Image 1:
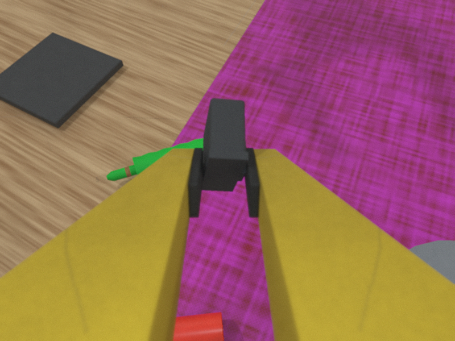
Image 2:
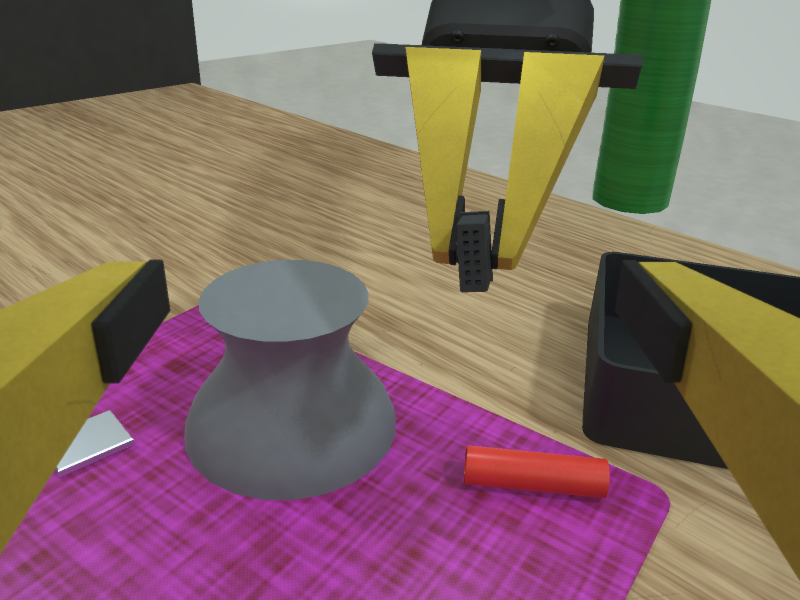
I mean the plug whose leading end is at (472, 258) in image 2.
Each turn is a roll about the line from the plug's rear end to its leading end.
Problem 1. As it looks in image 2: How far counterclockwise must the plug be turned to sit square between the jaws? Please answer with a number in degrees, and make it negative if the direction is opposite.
-8
